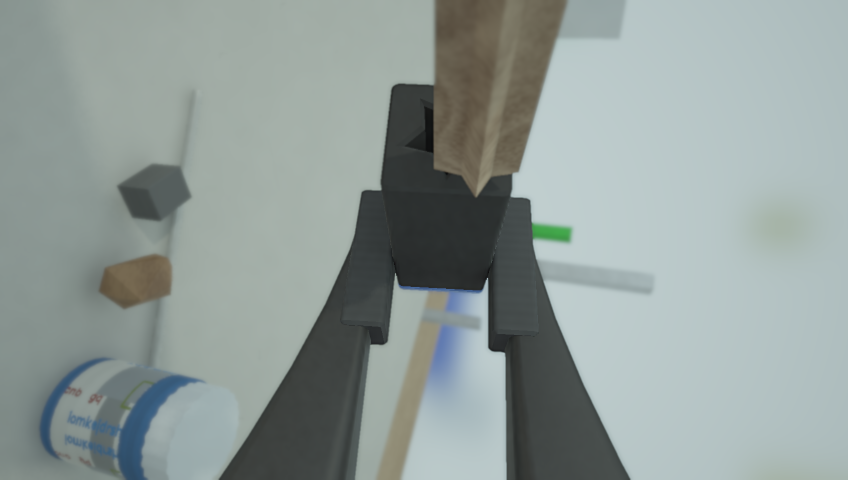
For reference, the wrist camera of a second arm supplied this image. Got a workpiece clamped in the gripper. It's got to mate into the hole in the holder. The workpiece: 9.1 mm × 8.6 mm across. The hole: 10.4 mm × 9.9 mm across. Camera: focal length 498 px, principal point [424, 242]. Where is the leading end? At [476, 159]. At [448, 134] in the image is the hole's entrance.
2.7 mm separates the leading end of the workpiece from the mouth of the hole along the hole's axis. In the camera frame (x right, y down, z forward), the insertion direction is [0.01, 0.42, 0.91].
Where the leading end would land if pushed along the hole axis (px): [474, 172]

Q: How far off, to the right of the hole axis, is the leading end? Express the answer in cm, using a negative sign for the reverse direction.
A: 0.34

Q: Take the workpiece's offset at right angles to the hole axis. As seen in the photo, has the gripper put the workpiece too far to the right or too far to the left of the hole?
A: It has put it too far to the right.

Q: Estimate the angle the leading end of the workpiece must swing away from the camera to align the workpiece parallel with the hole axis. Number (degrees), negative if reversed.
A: 0
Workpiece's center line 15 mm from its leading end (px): [491, 53]

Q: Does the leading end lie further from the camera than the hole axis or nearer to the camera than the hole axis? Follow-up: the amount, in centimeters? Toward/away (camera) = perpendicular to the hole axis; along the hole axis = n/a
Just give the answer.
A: Nearer, 0.50 cm

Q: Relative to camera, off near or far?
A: Near
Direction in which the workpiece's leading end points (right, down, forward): [0.02, 0.42, 0.91]
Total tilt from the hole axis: 0°
